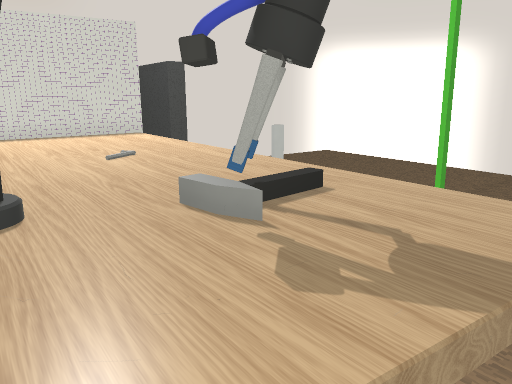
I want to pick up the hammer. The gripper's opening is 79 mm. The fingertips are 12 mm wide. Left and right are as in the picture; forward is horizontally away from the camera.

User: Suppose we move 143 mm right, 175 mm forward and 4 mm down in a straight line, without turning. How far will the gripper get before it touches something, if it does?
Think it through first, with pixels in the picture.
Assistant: Path of the gripper's tip: [240, 162] to [344, 145]
Height above the table: 48 mm to 44 mm
Nothing is in the way.
Answer: All the way
